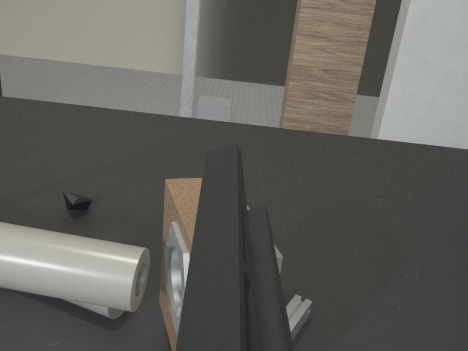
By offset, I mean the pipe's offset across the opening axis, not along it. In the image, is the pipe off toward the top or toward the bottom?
Top
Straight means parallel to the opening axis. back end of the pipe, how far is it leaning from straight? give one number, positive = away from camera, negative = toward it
+20°
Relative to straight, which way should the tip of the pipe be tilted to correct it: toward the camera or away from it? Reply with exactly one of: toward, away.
away
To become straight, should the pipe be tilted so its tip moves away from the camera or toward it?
It should be tilted so its tip moves away from the camera.
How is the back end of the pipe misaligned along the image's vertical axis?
Tilted up
